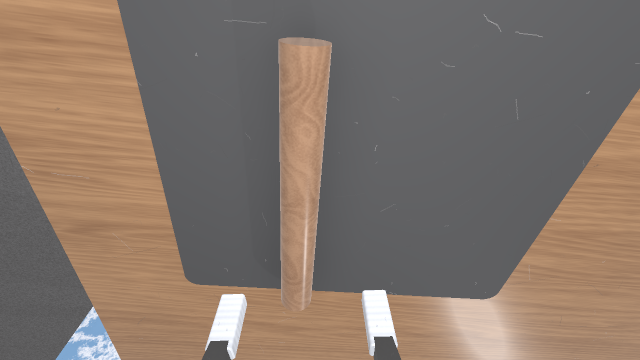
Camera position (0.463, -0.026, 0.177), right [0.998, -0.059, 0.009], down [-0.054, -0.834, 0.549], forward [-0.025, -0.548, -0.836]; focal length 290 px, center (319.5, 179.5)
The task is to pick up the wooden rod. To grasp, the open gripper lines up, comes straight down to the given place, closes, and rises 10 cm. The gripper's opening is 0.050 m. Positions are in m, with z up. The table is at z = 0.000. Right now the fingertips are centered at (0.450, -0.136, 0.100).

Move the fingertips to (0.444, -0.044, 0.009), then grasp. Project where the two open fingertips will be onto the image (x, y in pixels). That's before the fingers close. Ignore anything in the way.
(234, 36) and (330, 32)

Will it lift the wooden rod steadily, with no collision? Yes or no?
No
